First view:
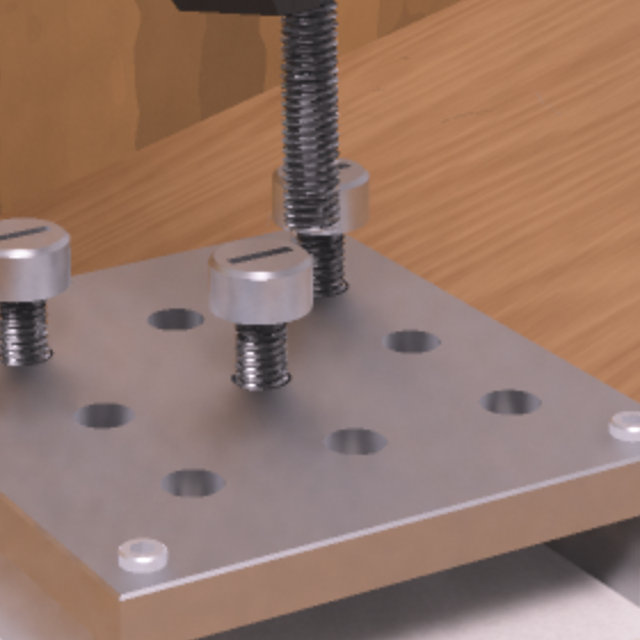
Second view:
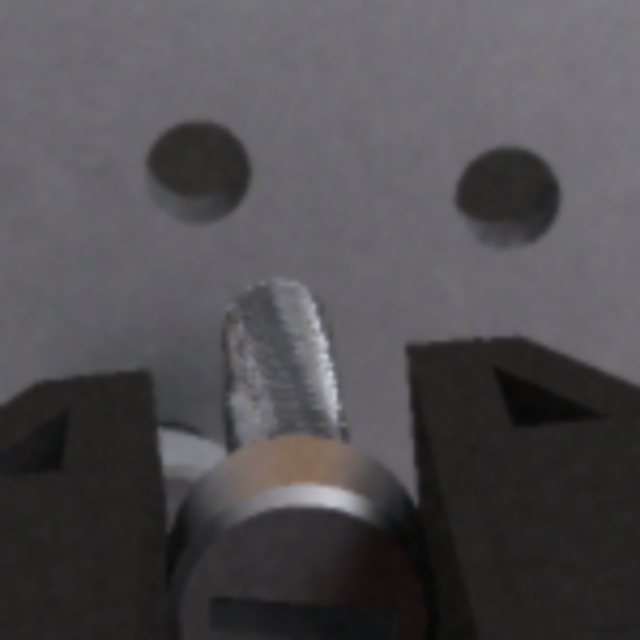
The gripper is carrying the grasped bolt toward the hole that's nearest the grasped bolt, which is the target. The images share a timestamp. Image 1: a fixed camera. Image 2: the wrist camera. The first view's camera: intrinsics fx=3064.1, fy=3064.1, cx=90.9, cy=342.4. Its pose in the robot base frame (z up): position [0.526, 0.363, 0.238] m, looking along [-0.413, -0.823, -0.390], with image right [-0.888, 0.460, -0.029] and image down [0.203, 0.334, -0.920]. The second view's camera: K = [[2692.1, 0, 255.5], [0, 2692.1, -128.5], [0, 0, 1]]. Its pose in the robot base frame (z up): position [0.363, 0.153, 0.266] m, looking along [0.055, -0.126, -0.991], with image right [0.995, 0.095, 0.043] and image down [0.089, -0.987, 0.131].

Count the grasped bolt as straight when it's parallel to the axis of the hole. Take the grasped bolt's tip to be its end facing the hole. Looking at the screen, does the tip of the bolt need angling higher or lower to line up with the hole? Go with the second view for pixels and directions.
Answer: Lower

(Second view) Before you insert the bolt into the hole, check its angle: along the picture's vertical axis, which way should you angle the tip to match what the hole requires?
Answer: Down

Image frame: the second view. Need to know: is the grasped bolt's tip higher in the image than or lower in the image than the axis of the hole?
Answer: lower

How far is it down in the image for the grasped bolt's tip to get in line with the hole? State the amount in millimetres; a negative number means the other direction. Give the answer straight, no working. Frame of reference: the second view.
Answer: -2.7

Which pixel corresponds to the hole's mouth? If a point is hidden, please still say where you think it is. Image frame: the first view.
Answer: [355, 441]

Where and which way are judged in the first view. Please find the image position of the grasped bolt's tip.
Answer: [311, 225]

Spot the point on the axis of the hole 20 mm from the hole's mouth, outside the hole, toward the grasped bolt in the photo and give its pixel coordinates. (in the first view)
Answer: [356, 265]

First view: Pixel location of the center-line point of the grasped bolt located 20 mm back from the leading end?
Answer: [308, 35]

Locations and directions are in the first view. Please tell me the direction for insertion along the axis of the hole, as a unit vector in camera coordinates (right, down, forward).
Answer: [0.03, 0.92, 0.39]

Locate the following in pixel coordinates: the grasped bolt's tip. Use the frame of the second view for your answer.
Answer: [276, 330]

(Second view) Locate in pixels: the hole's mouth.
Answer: [197, 172]

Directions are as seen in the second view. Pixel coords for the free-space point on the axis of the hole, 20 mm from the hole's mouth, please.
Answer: [205, 259]

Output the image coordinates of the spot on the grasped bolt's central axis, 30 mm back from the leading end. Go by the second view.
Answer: [298, 570]

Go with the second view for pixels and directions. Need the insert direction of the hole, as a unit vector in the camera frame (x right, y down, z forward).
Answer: [-0.04, -0.13, 0.99]

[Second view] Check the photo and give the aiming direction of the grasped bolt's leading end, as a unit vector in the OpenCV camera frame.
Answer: [-0.02, -0.18, 0.98]

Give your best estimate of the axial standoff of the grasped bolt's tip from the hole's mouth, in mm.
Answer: 24.5 mm

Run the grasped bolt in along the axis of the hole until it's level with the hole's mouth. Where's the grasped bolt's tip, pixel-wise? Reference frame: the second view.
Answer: [256, 213]

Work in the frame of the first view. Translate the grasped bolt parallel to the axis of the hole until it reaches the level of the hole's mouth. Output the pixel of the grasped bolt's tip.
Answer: [312, 441]
